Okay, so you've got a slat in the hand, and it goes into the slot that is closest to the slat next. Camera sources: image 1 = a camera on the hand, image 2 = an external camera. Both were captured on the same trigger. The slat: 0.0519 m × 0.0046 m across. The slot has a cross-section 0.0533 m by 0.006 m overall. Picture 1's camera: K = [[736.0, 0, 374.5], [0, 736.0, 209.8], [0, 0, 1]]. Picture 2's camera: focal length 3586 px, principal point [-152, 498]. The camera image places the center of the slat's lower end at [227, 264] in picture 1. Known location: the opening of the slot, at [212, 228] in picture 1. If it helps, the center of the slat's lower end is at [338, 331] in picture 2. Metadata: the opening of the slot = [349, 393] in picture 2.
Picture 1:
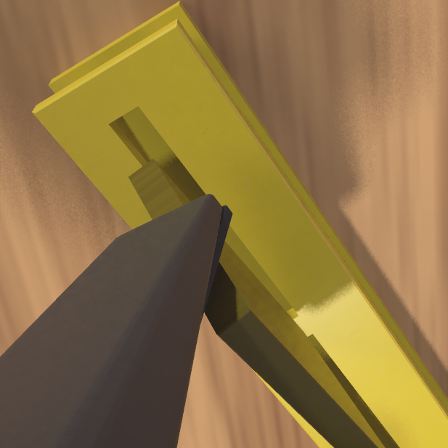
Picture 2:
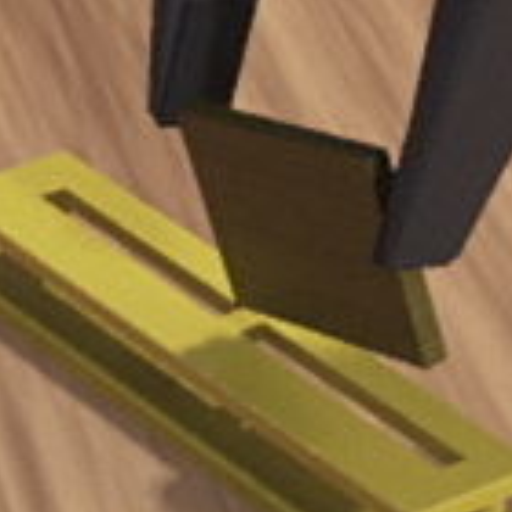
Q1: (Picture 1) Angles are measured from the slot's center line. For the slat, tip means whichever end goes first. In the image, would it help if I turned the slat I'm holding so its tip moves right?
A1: Yes

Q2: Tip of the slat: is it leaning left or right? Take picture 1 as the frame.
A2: Left.

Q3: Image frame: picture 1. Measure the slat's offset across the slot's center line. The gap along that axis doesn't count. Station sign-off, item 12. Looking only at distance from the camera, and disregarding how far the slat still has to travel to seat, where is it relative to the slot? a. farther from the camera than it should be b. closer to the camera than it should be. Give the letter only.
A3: a

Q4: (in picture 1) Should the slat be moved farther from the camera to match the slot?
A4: No

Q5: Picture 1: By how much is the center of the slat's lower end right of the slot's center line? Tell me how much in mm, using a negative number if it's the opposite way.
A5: +2.4

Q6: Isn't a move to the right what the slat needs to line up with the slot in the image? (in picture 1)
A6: No

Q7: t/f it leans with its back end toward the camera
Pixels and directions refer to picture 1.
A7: false
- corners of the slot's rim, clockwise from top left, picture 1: [108, 124], [138, 106], [298, 315], [273, 330]
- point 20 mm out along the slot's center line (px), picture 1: [214, 285]
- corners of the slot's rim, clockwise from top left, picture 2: [237, 331], [264, 321], [467, 458], [440, 469]
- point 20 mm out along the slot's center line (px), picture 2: [357, 292]
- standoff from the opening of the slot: 11.6 mm
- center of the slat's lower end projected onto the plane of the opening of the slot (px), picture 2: [334, 390]
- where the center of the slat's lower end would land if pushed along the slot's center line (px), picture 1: [225, 233]

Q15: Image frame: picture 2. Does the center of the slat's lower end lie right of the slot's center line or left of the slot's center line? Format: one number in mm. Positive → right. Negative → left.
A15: -2.6

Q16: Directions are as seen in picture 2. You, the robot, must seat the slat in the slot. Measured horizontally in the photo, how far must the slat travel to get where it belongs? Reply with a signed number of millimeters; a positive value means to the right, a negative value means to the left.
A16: +2.6 mm

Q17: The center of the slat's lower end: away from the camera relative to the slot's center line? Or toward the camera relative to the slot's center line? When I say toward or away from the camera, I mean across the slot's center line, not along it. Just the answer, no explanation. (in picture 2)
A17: away

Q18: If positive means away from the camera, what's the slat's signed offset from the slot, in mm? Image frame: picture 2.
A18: +0.7 mm
